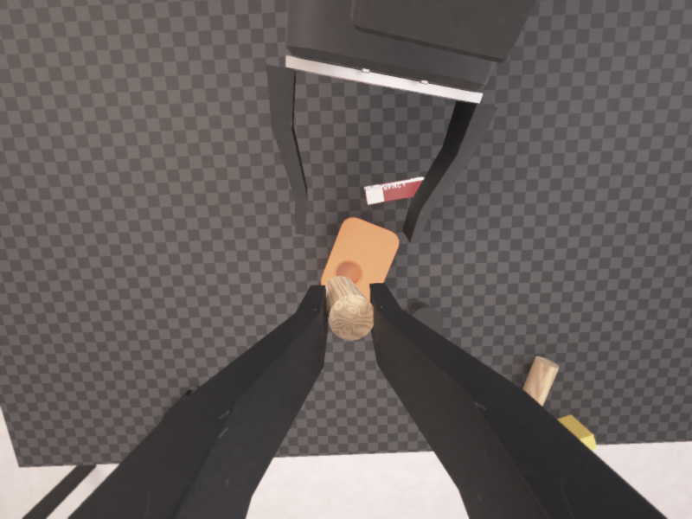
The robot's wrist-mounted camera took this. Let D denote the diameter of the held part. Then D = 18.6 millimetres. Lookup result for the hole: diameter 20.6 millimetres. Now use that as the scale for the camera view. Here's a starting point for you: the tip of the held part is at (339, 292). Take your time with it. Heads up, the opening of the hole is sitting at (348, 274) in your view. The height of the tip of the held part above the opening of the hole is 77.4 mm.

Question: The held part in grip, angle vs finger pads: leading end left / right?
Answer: Left
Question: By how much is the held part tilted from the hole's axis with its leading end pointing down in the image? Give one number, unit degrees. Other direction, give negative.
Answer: +4
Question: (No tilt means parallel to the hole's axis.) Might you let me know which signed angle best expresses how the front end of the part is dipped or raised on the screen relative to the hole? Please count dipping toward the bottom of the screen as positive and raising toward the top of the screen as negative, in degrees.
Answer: +4°
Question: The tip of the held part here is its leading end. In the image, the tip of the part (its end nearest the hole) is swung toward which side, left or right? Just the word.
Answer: left
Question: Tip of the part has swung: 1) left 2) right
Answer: 1
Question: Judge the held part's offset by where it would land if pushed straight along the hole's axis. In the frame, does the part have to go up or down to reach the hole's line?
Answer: It has to go down in the frame.
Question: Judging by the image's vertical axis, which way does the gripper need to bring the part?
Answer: Down
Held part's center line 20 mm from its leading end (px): (344, 302)
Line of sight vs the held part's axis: 15 degrees
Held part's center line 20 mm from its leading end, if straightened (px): (338, 305)
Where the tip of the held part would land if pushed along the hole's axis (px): (341, 264)
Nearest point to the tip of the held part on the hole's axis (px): (349, 307)
